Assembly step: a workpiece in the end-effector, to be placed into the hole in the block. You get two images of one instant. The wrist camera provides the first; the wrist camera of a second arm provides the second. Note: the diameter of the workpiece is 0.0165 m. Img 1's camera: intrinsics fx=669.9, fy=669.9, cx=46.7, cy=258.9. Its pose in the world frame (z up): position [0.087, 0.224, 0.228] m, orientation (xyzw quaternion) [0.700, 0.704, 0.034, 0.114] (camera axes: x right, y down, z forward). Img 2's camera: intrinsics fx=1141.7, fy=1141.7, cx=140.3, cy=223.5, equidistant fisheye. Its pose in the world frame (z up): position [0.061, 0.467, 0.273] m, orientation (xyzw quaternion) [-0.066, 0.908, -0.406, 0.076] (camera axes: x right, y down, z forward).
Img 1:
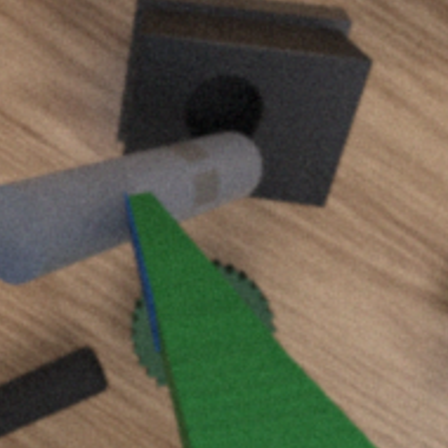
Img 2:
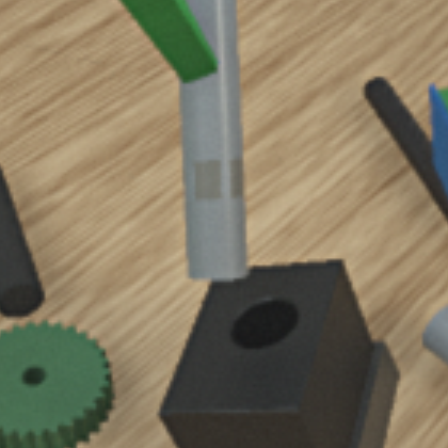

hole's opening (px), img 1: [223, 114]
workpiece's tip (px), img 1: [229, 166]
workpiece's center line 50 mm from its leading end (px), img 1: [108, 204]
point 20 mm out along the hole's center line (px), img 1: [229, 141]
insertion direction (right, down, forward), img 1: [0.15, -0.50, 0.85]
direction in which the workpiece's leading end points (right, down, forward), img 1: [0.65, -0.24, 0.72]
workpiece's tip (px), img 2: [217, 275]
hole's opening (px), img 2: [263, 321]
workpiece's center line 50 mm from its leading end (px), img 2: [209, 88]
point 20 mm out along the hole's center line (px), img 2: [240, 269]
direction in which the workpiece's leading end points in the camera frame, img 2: [0.05, 0.99, 0.11]
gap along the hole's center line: 19.6 mm
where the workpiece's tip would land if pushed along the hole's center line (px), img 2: [241, 326]
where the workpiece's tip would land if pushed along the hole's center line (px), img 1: [223, 138]

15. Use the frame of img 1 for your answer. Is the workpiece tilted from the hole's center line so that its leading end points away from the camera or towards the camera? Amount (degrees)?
away, 21 degrees

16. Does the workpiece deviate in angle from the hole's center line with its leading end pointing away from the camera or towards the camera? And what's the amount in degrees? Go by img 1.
away, 21 degrees

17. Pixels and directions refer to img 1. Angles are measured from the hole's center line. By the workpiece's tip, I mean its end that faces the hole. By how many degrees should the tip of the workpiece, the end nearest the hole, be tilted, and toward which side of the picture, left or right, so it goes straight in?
27° to the left

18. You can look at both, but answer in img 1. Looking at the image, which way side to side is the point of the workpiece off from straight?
Right

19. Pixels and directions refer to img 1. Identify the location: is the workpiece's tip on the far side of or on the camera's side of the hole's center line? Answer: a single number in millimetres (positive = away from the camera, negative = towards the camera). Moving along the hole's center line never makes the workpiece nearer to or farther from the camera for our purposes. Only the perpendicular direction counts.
+6.5

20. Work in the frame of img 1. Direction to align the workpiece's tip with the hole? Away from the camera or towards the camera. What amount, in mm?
towards, 6.5 mm
